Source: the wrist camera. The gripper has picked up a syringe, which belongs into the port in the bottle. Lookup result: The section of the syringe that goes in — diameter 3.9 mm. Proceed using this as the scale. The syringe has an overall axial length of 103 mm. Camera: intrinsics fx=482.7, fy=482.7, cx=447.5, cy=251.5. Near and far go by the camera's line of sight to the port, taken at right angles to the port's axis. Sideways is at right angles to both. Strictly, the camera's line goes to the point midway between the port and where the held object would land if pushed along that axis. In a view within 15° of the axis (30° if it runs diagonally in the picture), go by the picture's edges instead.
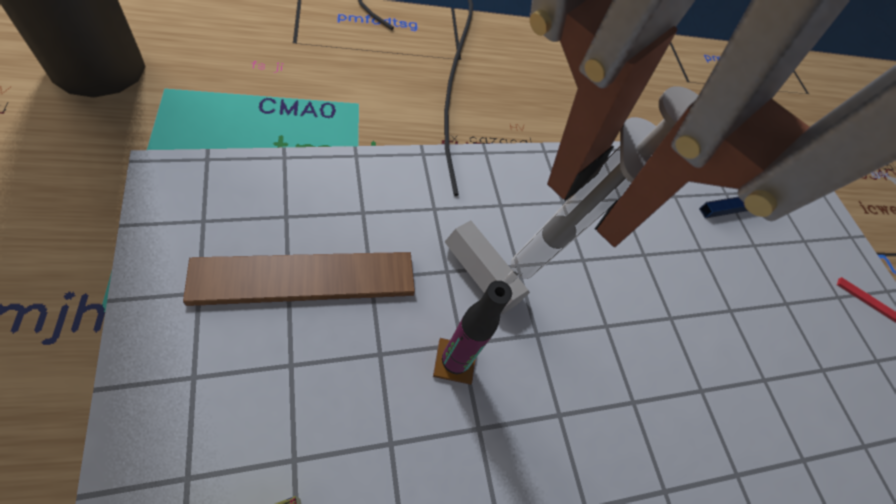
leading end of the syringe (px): [508, 280]
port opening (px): [499, 291]
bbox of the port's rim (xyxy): [494, 286, 505, 296]
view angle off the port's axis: 30°
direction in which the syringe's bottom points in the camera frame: [-0.26, 0.40, 0.88]
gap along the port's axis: 8.8 mm
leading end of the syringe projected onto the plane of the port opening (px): [502, 289]
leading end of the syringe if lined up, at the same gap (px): [505, 282]

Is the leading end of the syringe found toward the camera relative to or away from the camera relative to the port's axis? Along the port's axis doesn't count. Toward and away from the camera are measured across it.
away

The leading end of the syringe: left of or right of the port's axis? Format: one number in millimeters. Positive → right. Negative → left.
+0.4

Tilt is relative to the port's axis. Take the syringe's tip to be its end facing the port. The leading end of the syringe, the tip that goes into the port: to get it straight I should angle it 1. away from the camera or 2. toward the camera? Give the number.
2

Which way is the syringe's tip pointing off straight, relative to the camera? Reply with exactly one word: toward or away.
away

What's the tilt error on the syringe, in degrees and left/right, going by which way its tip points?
7° left
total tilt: 7°
